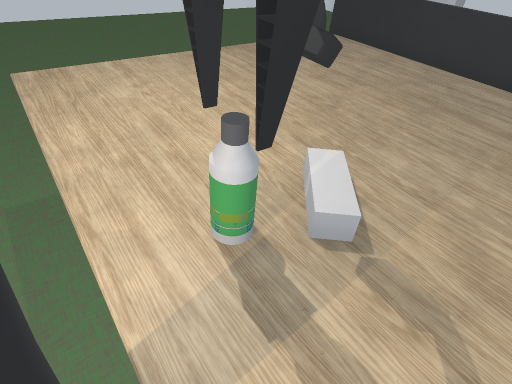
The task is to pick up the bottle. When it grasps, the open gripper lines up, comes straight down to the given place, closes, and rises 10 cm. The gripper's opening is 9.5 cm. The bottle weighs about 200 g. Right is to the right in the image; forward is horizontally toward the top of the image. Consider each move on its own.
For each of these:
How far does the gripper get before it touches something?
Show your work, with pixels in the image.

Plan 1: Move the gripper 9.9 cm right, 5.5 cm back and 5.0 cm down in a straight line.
Path of the gripper's tip: [234, 125] to [332, 205]
Height above the table: 14.6 cm to 9.6 cm
After 4.2 cm, a finger hits the bottle at [233, 112].
Answer: About 4.2 cm

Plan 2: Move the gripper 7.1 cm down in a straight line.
Path of the gripper's tip: [234, 125] to [232, 182]
Height above the table: 14.6 cm to 7.5 cm
Nothing is in the way.
Answer: All the way

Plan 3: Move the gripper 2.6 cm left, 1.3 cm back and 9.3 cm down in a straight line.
Path of the gripper's tip: [234, 125] to [208, 203]
Height above the table: 14.6 cm to 5.3 cm
Nothing is in the way.
Answer: All the way

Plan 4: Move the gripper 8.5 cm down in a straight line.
Path of the gripper's tip: [234, 125] to [232, 192]
Height above the table: 14.6 cm to 6.1 cm
Nothing is in the way.
Answer: All the way
